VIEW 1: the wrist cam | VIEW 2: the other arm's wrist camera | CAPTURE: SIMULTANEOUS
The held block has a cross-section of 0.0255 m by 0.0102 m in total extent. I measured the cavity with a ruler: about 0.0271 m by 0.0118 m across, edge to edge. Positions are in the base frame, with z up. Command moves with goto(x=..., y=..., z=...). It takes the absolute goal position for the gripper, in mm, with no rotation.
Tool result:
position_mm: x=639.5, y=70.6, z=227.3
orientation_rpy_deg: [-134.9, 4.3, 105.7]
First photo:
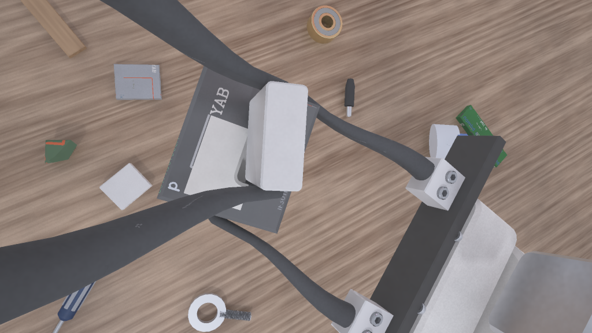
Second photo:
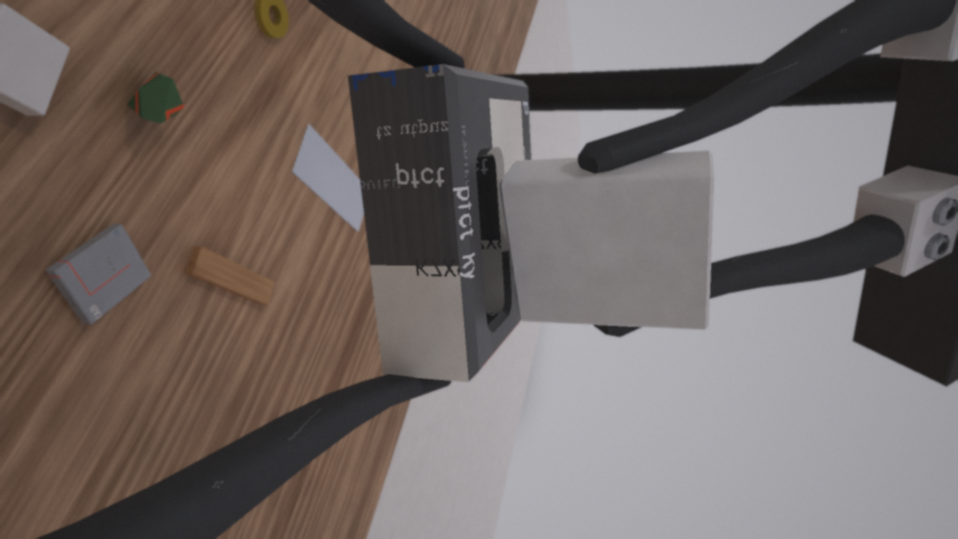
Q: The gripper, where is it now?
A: x=639.5, y=70.6, z=227.3
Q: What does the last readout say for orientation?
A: [-134.9, 4.3, 105.7]
